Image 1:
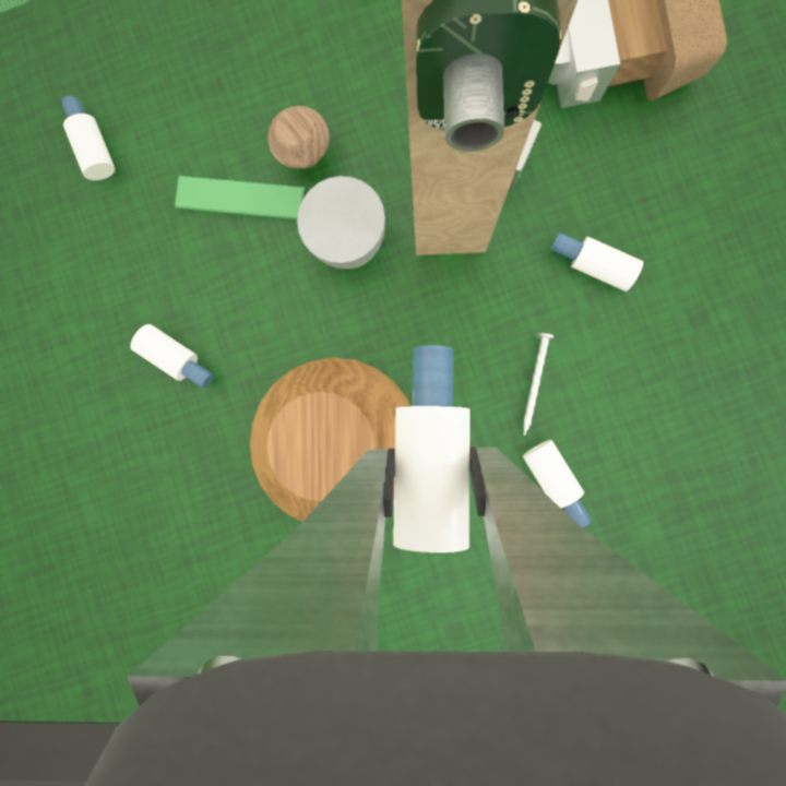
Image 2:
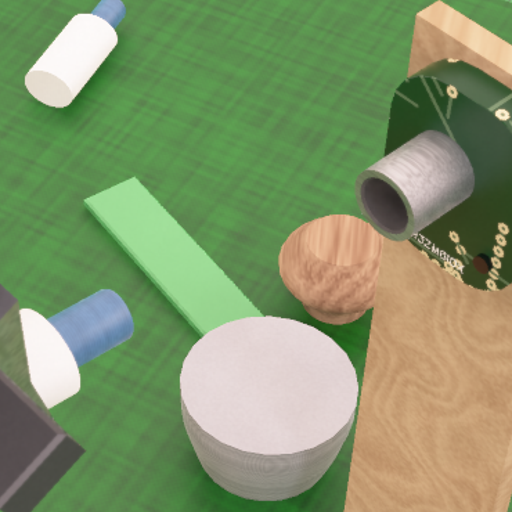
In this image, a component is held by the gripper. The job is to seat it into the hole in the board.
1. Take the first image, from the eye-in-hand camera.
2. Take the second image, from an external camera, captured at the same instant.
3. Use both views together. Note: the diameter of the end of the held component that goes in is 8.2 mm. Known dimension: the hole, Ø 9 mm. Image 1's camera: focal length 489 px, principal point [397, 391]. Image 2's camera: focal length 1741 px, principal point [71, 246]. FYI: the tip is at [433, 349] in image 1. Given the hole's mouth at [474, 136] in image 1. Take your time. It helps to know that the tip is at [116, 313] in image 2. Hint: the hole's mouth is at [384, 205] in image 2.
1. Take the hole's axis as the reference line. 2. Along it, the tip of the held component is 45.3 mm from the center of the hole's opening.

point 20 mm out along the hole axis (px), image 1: [476, 228]
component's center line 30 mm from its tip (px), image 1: [431, 496]
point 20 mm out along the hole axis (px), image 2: [289, 268]
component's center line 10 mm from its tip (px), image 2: [61, 343]
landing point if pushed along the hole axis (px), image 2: [338, 169]
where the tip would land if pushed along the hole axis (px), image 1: [428, 136]
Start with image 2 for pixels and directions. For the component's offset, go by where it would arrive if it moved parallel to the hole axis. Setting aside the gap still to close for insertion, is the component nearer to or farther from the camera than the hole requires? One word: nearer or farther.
farther
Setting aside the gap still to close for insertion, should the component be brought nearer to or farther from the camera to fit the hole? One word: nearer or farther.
nearer
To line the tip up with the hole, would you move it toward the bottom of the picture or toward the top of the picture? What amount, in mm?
down, 8 mm
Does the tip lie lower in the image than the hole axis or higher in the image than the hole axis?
higher
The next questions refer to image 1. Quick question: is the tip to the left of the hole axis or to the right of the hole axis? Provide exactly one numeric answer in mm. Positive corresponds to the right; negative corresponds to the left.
-10
